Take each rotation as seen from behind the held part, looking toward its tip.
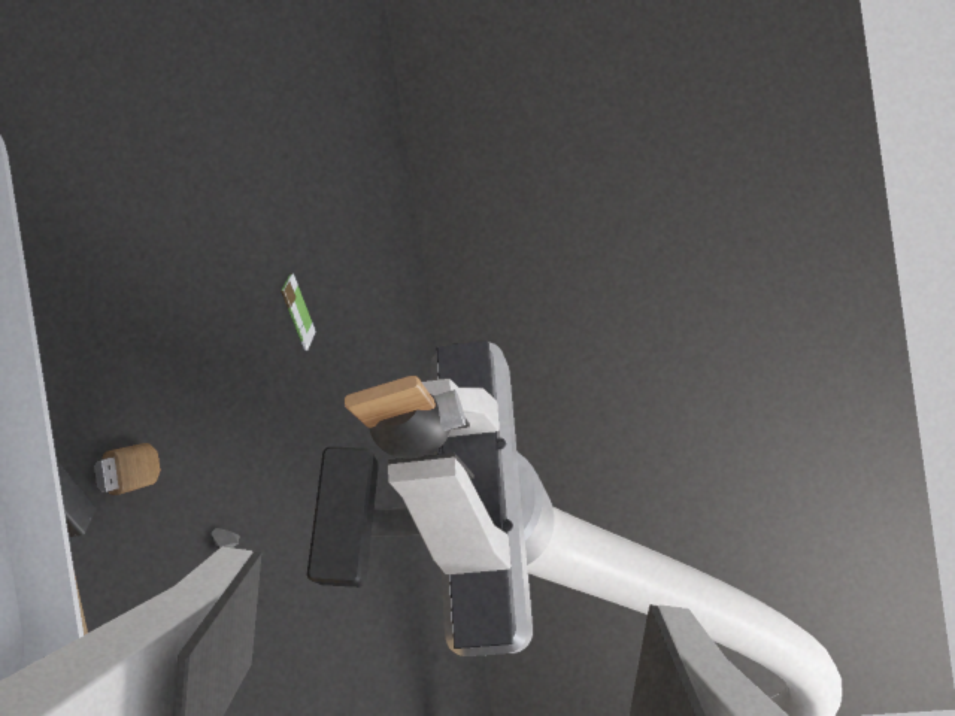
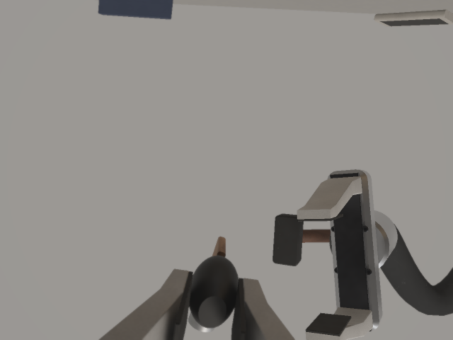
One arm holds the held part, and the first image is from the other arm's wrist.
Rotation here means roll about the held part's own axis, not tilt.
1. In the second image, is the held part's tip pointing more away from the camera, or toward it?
Away

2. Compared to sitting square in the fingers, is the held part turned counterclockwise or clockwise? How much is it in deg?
Clockwise, 10 degrees
